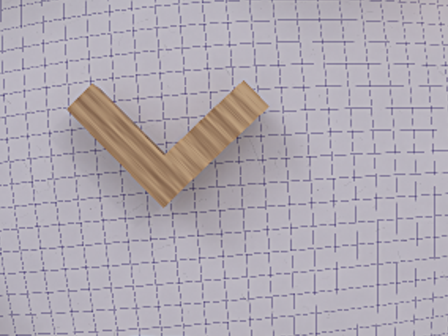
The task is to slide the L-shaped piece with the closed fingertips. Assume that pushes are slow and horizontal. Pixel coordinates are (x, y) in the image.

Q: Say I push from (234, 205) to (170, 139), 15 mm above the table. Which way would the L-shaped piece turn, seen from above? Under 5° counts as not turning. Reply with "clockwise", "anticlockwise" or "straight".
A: straight
